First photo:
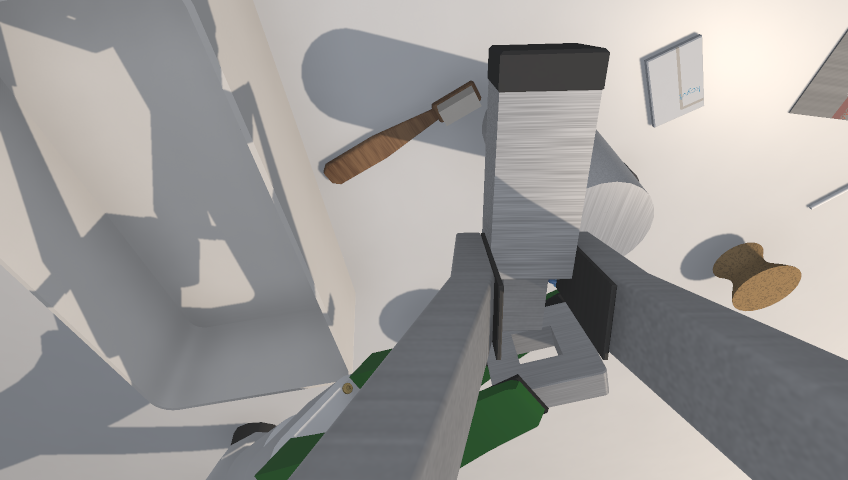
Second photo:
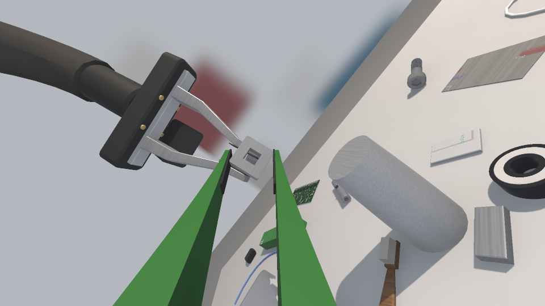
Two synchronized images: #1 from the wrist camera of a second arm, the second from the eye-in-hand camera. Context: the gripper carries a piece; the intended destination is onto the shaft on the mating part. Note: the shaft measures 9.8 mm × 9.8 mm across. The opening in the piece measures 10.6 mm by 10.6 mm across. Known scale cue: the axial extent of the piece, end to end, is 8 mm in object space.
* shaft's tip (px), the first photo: [517, 320]
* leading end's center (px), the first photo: [535, 344]
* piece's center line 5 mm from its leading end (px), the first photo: [538, 357]
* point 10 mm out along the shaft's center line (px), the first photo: [514, 351]
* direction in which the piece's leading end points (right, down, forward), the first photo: [-0.29, -0.83, -0.47]
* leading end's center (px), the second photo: [251, 159]
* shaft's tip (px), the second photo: [249, 165]
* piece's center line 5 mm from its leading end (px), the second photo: [252, 157]
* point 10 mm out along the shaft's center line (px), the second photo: [248, 164]
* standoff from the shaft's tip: 7 mm
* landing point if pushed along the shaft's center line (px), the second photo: [252, 159]
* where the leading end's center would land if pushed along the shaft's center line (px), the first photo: [538, 321]
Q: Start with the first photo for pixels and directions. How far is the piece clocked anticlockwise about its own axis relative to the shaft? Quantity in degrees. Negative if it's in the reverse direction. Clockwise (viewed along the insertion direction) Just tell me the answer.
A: -3
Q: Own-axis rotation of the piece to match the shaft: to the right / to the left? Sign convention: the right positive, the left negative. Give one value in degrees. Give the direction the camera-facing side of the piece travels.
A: -3
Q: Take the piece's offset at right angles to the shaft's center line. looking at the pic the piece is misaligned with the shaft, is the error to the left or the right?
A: to the right
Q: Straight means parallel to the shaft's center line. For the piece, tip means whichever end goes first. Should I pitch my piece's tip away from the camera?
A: Yes.
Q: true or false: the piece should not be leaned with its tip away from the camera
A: false
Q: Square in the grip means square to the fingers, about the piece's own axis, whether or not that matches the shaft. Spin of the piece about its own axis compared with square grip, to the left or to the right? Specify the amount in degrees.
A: 30° right
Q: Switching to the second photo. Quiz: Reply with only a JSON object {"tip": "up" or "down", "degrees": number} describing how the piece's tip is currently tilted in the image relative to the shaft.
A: {"tip": "down", "degrees": 12}
